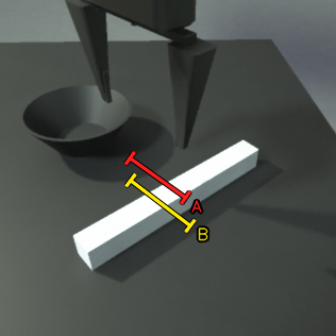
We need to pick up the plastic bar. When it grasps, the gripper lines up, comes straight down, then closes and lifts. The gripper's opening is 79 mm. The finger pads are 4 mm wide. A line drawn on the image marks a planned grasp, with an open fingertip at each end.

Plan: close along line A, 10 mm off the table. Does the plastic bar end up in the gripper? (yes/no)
no
